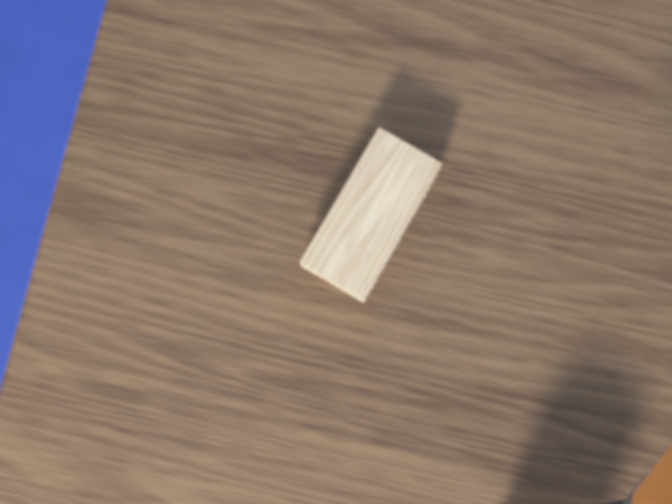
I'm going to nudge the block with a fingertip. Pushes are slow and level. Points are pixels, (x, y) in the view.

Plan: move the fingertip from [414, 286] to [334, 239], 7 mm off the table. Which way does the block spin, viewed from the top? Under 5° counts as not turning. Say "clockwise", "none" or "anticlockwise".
clockwise
